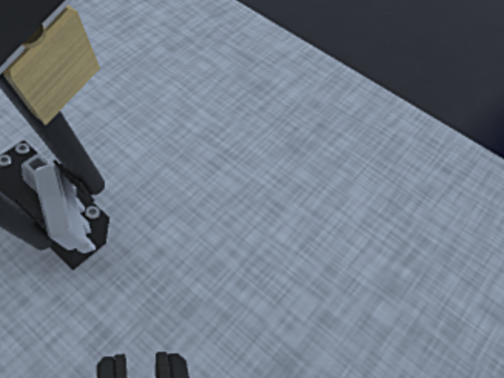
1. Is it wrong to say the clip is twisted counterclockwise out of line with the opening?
Yes
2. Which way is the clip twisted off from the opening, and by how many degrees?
Clockwise, 31°
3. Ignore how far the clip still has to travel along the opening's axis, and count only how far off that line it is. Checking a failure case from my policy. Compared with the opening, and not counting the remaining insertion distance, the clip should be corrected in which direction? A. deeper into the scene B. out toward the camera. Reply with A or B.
A
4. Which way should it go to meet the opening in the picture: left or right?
Left
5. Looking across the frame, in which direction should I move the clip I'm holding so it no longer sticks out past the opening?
To the left.
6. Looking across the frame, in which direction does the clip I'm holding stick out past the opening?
To the right.
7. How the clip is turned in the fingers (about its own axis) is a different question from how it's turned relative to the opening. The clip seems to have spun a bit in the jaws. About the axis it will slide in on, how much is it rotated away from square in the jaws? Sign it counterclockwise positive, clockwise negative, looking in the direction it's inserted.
-31°
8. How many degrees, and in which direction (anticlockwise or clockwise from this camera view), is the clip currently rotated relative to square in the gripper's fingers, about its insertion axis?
31°, clockwise
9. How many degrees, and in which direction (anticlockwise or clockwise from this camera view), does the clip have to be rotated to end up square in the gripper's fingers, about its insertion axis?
31°, anticlockwise
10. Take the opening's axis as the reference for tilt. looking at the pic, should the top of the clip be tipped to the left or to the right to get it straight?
right
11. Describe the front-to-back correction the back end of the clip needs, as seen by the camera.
Leaning away from the camera
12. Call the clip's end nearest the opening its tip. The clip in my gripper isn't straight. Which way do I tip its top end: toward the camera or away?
Away from the camera.
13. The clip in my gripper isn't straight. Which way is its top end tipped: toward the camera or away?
Toward the camera.
